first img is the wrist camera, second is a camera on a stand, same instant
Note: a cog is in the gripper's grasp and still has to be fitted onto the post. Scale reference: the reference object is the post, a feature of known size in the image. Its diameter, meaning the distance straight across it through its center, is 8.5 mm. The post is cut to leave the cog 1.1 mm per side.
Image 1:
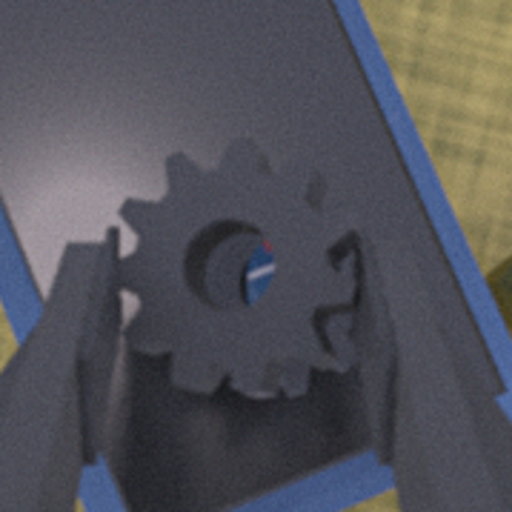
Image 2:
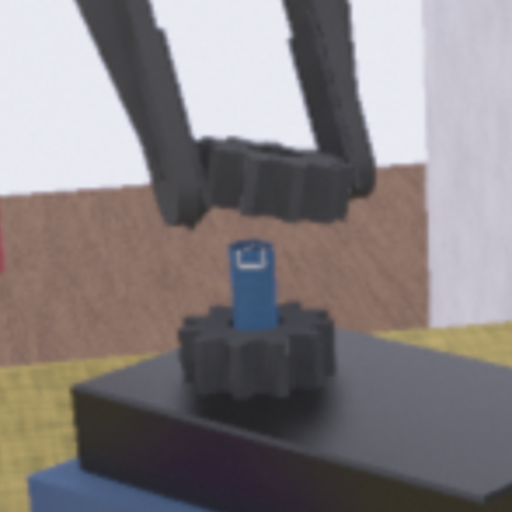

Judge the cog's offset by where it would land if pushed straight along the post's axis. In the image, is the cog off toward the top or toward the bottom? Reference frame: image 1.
Bottom

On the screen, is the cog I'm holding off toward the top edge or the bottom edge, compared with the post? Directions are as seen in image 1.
bottom

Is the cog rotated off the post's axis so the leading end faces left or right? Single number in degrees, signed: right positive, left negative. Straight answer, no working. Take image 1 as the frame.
13

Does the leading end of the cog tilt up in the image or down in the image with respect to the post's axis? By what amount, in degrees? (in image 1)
0 degrees
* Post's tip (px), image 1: (281, 271)
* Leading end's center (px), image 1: (247, 276)
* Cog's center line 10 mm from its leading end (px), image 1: (228, 265)
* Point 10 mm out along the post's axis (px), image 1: (284, 260)
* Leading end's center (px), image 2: (267, 207)
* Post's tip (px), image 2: (250, 245)
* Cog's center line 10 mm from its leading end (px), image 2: (275, 152)
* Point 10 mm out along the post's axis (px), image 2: (247, 191)
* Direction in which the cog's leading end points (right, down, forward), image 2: [-0.17, 0.92, 0.36]
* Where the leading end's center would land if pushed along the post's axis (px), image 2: (269, 240)
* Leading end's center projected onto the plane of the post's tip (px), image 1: (247, 282)

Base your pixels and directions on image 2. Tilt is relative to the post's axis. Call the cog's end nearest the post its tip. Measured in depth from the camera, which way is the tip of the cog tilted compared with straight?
Toward the camera

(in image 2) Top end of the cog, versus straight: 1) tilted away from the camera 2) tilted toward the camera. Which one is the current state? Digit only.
1

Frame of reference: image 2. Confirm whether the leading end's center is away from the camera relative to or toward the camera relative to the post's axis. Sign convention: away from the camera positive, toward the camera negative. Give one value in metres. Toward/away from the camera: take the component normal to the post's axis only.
0.0030

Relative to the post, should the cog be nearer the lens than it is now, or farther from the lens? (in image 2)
Nearer

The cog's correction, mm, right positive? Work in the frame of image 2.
-3.5 mm
